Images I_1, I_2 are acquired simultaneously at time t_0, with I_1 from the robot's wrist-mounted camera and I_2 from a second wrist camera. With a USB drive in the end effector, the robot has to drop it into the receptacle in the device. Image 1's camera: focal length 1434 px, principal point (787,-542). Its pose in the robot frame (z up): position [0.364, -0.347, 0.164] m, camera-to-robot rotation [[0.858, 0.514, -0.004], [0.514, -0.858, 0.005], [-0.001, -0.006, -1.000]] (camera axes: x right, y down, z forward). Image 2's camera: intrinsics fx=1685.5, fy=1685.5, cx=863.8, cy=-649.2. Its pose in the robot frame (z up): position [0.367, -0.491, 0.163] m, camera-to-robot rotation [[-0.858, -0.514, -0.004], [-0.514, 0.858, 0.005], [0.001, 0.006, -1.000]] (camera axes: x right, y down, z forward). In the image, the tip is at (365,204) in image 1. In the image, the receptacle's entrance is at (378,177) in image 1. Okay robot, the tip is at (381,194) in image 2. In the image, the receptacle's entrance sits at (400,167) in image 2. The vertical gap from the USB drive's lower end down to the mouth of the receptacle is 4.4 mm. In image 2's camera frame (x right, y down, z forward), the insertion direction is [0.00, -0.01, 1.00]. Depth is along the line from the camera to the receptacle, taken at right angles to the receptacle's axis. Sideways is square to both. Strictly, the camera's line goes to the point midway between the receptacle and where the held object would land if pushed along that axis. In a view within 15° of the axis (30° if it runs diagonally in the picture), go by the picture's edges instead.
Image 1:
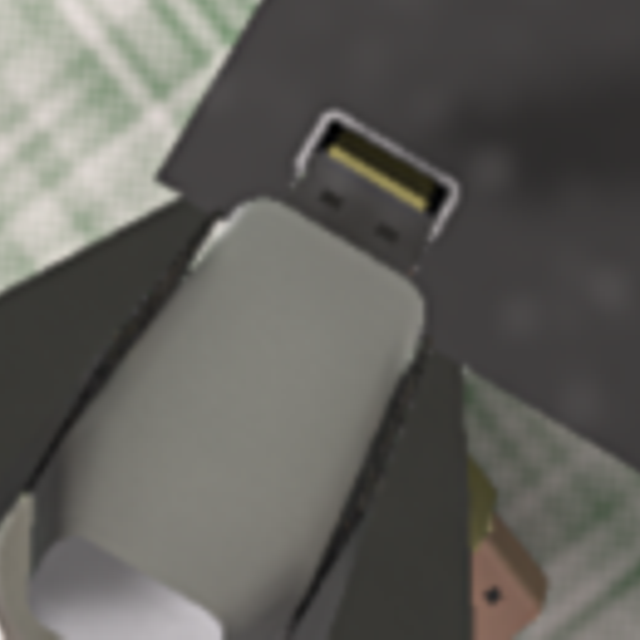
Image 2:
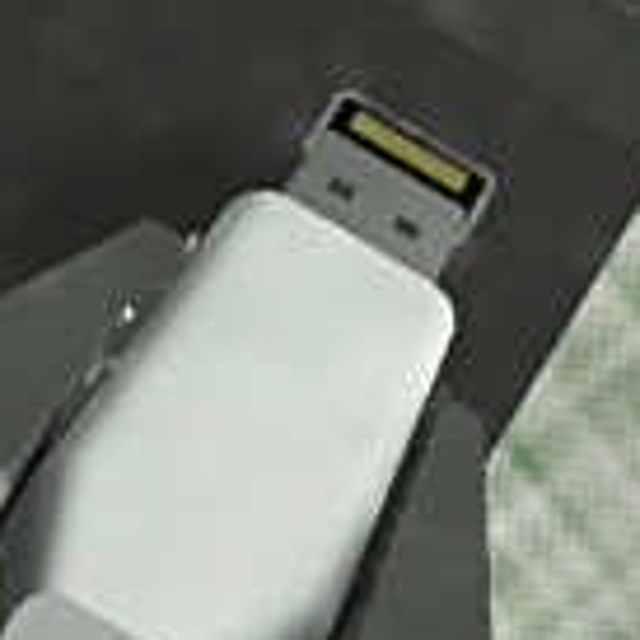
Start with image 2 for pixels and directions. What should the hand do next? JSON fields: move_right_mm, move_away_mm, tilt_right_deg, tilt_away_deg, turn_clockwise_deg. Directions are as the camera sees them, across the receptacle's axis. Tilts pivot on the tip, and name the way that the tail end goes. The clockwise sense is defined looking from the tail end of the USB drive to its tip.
{"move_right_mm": 0.2, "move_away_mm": 0.1, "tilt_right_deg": 0, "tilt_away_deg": 0, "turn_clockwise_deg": 0}
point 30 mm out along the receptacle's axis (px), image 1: (251,397)
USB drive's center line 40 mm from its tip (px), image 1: (159,558)
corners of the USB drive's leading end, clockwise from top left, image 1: (319,145), (439,218), (412,264), (291,191)
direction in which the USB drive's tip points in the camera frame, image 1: [0.00, 0.01, 1.00]
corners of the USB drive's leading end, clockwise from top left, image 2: (326,125), (468,209), (436,262), (294,178)
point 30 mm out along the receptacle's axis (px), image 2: (256,423)
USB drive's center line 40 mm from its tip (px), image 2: (148,614)
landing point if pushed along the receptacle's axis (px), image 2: (398,164)
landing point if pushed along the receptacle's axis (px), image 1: (380,179)
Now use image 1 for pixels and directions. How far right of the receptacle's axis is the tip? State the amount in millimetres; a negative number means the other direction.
0.2
